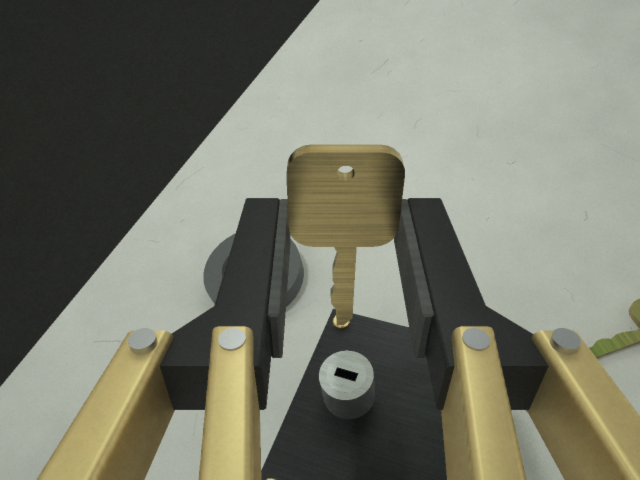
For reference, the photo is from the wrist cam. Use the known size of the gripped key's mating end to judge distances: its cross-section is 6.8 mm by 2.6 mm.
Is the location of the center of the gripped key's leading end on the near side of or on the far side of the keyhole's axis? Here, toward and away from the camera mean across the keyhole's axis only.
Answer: Far side
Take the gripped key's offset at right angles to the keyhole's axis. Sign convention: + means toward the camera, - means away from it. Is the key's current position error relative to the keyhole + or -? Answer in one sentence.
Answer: The error is -.
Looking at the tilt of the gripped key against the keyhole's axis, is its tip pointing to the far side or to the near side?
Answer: Near side
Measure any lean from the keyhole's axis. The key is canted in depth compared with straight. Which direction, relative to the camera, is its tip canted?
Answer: Toward the camera
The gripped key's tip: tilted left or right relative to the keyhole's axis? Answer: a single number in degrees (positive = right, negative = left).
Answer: -7
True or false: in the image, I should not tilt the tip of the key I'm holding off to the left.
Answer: True
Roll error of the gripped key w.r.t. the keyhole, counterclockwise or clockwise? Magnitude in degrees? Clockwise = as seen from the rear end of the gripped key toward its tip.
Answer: Counterclockwise, 22 deg
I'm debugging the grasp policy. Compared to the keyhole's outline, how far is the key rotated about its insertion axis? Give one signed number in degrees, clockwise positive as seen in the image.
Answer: -22°
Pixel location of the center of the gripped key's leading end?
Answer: (339, 321)
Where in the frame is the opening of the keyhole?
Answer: (346, 374)
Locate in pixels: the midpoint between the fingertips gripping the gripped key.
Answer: (342, 219)
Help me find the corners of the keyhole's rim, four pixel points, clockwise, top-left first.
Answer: (337, 367), (358, 373), (355, 381), (333, 375)
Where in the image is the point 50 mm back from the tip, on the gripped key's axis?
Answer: (345, 170)
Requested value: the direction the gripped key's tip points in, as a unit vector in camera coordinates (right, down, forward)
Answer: [0.00, 0.78, 0.63]
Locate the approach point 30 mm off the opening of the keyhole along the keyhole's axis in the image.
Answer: (337, 320)
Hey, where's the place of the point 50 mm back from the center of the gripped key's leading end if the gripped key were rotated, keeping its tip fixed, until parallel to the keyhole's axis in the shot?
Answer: (320, 188)
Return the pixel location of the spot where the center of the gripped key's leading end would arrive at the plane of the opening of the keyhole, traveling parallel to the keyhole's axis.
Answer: (347, 371)
